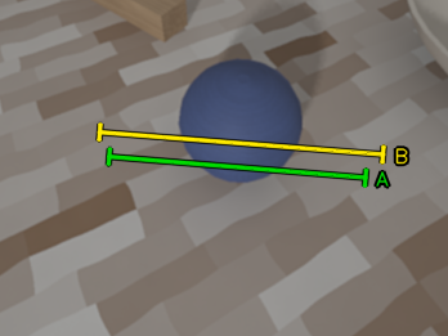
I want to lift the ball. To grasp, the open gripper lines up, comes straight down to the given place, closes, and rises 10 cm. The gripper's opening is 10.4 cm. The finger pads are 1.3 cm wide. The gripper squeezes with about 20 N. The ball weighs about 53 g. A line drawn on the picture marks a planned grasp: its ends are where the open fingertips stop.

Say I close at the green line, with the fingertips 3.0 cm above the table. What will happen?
It slips out as the fingers close.
